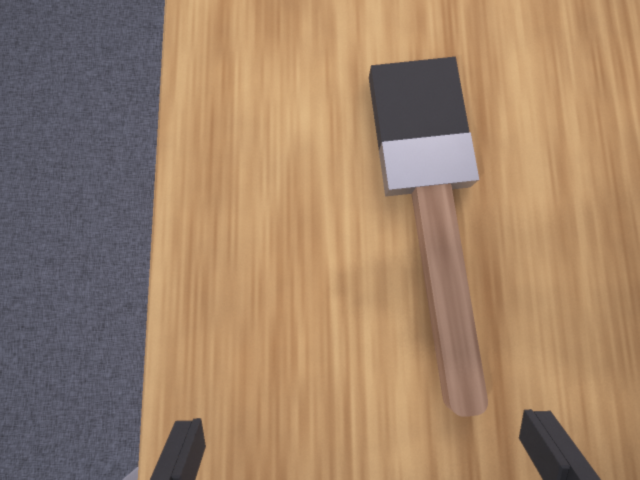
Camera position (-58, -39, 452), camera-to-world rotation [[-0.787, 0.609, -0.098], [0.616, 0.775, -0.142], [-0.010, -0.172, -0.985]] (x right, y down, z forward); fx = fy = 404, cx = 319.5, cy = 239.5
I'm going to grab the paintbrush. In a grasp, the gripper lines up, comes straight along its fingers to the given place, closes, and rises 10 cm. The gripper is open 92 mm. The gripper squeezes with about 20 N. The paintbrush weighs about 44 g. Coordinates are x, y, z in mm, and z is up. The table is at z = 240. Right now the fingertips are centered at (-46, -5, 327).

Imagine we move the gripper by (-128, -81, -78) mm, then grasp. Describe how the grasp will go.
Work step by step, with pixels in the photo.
Open fingertips: (353, 107) and (523, 102)
Their height above the table: 9 mm
Way in: clear.
The fingers overlap it by 6 mm from their tips.
Width at the pads: 46 mm
Once gripped, the pads press on it head-on.
Weight: about 44 g
Center of mass: (431, 191)
The pads can hold that.
Answer: It's held firmly, and lifts cleanly.

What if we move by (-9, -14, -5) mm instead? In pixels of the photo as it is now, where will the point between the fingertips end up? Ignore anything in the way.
(352, 365)

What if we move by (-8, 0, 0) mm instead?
(383, 409)
